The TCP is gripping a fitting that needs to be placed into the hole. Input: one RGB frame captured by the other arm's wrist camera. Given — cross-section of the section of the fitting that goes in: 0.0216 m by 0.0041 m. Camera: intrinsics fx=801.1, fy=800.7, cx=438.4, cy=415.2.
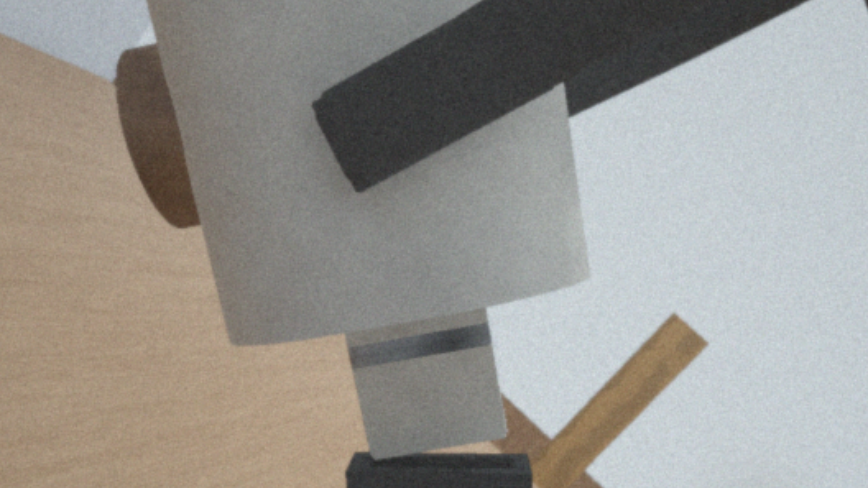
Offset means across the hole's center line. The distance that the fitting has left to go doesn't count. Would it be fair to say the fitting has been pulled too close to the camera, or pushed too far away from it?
pushed

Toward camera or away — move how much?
1.8 mm toward the camera.

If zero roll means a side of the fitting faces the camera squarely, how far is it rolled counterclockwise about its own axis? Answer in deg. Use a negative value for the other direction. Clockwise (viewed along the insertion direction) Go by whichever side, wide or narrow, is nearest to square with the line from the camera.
-5

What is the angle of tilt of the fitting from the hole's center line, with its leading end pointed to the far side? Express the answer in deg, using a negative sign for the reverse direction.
-1

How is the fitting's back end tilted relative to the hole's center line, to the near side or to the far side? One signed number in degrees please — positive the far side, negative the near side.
1

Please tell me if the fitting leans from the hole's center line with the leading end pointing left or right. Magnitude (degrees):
11 deg right

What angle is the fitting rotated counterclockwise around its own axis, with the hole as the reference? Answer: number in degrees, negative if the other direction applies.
-1

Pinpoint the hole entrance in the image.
(439, 462)

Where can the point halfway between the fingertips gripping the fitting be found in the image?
(367, 165)

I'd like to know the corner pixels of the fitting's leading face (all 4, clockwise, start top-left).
(377, 453), (503, 432), (504, 438), (374, 460)

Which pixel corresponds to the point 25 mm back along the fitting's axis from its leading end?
(409, 288)

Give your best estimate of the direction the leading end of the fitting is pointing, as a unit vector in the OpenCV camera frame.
[0.18, 0.96, 0.22]

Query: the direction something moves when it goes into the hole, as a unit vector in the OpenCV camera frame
[0.00, 0.97, 0.24]

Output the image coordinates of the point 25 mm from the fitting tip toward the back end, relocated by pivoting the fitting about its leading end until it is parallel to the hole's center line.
(440, 285)

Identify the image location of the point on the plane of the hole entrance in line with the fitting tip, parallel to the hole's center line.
(439, 458)
